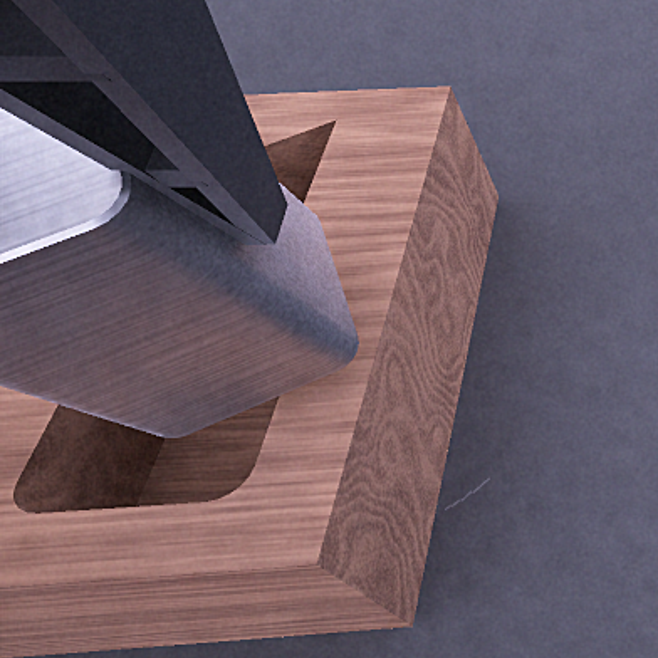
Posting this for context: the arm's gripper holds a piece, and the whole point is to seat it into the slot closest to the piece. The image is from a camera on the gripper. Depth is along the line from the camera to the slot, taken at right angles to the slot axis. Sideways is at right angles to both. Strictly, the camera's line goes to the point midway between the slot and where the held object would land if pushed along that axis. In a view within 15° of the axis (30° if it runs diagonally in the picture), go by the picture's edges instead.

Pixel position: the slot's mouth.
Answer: (167, 405)
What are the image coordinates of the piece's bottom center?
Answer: (241, 318)
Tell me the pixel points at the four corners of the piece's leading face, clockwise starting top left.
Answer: (123, 279), (312, 206), (363, 358), (161, 444)
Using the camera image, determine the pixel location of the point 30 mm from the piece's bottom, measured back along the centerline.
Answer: (39, 202)
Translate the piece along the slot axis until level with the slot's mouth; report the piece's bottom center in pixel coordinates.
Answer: (258, 335)
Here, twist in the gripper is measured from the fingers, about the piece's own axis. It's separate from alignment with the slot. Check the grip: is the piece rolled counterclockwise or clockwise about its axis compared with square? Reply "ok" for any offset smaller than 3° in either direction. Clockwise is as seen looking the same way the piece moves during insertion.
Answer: counterclockwise
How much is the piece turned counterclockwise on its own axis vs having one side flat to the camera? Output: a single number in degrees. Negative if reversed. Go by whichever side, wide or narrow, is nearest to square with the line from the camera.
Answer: -35
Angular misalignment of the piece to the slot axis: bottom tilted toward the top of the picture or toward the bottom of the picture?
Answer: up
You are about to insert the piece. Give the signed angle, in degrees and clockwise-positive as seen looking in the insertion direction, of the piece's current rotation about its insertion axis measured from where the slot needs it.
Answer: -23°
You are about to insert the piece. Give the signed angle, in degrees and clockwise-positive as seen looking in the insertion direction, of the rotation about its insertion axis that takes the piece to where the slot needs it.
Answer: +23°
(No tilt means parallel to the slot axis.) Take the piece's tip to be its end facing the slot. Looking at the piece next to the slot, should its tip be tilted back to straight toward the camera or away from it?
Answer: Its tip should be tilted back toward the camera.
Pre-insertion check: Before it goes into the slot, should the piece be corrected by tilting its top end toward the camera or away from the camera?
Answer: Its top end should be tilted 9° away from the camera.
